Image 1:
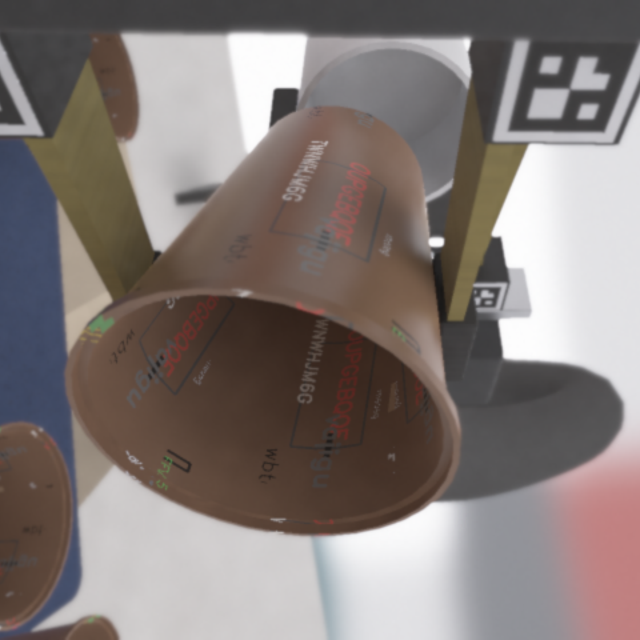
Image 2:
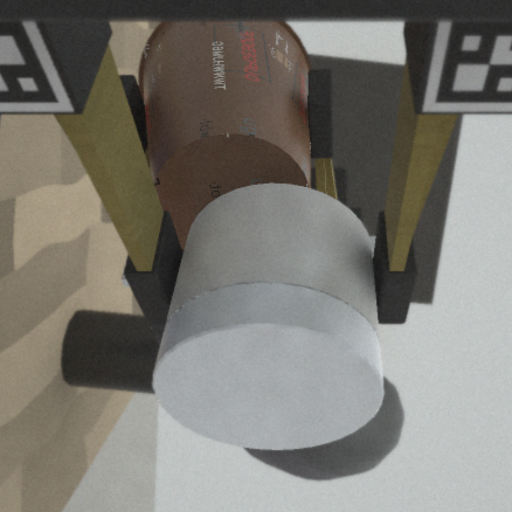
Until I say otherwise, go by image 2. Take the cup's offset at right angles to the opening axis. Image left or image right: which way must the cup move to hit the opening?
Image right

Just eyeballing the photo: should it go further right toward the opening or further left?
It should go further right.

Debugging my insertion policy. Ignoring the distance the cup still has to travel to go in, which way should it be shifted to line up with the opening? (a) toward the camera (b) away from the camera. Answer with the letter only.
b

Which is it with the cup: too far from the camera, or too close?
Too close to the camera, 2.7 mm.

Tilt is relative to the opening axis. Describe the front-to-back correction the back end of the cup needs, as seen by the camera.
Leaning toward the camera

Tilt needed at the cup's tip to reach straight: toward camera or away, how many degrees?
Away, 5°

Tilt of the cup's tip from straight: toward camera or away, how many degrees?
Toward, 5°

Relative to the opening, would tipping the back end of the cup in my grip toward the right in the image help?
Yes

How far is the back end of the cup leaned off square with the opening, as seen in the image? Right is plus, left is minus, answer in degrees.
-7°
